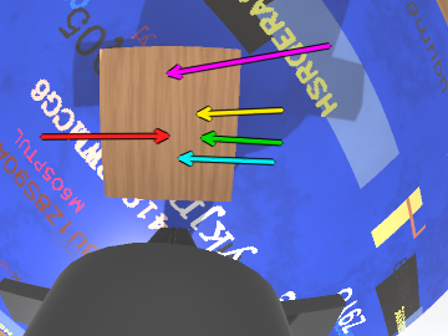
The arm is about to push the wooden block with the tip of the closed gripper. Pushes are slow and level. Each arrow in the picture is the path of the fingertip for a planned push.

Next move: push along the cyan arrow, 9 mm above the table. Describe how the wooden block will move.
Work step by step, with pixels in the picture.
The push goes from (272, 162) to (181, 158).
In the picture, it goes mostly left.
The center of mass is at (171, 119).
The push's line passes below the center of mass.
Pushing left, below the center of mass, turns it clockwise.
Answer: It slides, and turns clockwise by about 25° (seen from above).
